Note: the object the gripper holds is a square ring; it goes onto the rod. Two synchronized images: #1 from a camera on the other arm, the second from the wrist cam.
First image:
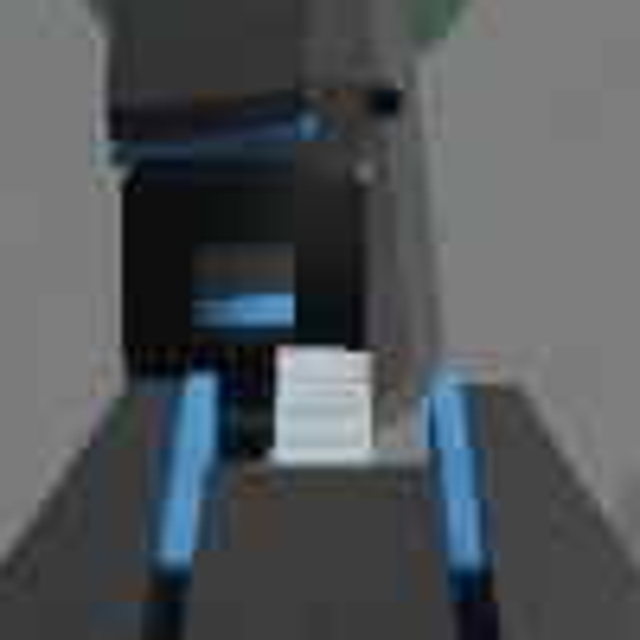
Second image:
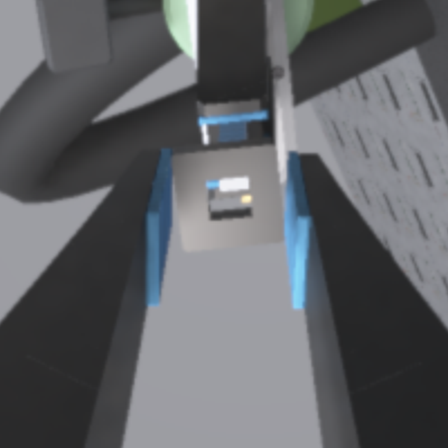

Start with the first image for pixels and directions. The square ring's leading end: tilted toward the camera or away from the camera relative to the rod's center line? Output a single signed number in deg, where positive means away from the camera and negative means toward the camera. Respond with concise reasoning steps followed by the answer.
Leading end at (244, 294)
10 mm back along its center line: (248, 257)
If it were straight, that would be at (248, 257)
The difference has a component of 0.3 px away from the camera
At about 11.36 px/mm, that's 0.3 / 11.36 = 0.0 mm
Its back end leans asin(0.0 / 10) = 0° that way
So: 0

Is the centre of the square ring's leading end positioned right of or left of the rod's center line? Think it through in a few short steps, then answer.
Leading end at (244, 294), rod at (323, 391)
Gap along the axis ≈ 22.9 mm
Pushed straight on, it lands at (234, 392)
Its miss has a component of 88.9 px left
Scale that way ≈ 13.92 px/mm
Offset = 88.9 / 13.92 = 6.4 mm
So: left

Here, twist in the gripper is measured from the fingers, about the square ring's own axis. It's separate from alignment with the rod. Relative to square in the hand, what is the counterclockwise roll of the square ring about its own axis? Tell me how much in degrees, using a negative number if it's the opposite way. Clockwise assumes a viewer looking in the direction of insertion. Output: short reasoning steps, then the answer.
Across its leading end, its midline runs from (122, 292) to (367, 295)
Square in the fingers, that would run from (123, 308) to (366, 280)
So it's rolled about 7° counterclockwise
So: 7
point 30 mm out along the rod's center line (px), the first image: (324, 267)
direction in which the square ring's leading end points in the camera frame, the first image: [0.03, 0.29, -0.96]
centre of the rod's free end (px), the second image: (233, 176)
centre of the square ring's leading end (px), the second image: (229, 189)
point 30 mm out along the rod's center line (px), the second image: (232, 236)
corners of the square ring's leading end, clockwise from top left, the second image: (171, 146), (275, 136), (285, 231), (184, 241)
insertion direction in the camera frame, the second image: [-0.02, -0.30, 0.95]
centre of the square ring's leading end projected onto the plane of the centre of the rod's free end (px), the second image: (230, 148)
